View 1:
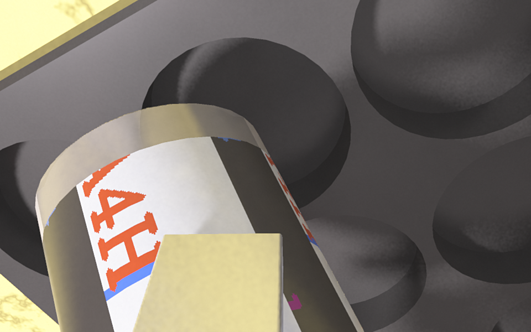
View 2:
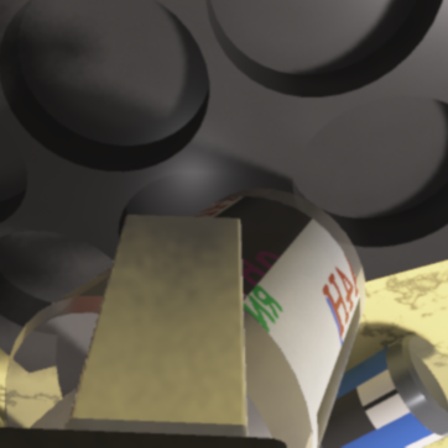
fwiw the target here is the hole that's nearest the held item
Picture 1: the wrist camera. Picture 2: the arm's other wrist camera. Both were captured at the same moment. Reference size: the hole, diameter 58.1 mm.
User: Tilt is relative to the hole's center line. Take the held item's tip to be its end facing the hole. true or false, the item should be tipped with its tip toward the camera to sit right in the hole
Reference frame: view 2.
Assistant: true

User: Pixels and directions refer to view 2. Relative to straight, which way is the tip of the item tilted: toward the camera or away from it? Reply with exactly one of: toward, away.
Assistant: away

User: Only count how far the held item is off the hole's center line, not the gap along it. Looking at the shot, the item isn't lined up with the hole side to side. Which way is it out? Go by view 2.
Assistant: Right

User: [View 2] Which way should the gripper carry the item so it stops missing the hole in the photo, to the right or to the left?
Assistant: It should carry it to the left.

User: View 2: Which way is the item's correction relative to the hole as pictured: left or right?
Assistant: Left

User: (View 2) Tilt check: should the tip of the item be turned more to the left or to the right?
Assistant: left

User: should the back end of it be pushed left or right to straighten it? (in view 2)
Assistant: right
